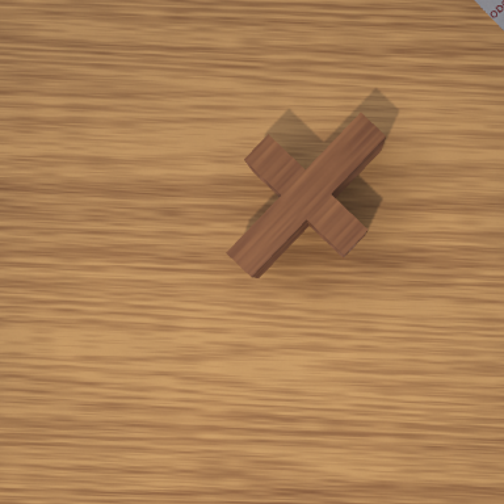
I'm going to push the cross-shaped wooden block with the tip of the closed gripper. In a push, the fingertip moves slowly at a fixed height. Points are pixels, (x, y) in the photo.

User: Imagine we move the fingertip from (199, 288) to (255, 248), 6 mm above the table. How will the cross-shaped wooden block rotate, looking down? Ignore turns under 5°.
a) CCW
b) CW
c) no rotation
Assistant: c
